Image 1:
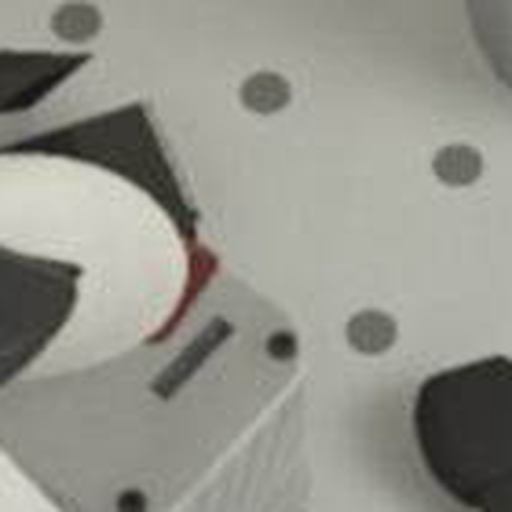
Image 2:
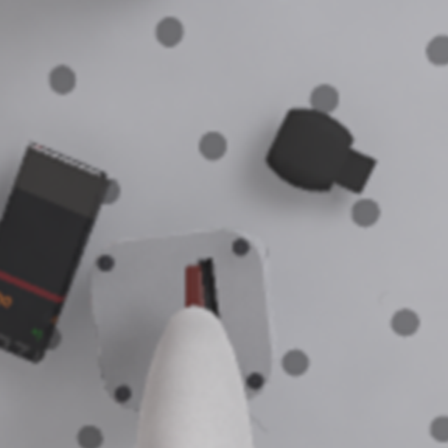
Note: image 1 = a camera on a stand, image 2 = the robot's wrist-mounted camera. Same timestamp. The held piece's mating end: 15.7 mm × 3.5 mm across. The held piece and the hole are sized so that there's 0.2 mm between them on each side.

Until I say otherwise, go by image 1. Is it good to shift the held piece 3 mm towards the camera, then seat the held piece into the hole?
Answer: No. Tilt the held piece's rear end 22° right and 26° away from the camera, pivoting on its tip. Twist it 4° counterclockwise, as seen from its rear end. Then make that move, and slide it straight in.
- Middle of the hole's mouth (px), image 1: (191, 357)
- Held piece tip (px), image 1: (188, 295)
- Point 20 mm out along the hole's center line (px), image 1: (184, 286)
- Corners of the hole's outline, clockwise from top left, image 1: (216, 314), (236, 328), (166, 402), (146, 387)
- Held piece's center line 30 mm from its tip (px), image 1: (107, 282)
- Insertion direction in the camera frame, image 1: [-0.01, 0.42, 0.91]
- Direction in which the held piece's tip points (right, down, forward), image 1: [0.32, -0.05, 0.95]
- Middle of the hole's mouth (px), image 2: (208, 290)
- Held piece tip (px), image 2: (195, 285)
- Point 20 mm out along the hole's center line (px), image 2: (200, 297)
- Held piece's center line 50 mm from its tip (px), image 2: (194, 441)
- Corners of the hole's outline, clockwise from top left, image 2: (197, 259), (212, 257), (220, 321), (204, 322)
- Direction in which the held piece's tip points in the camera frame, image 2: [0.00, -0.67, 0.74]
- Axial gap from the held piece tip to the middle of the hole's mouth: 13 mm
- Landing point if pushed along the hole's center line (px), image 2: (201, 282)
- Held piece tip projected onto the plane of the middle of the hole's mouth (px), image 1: (193, 341)
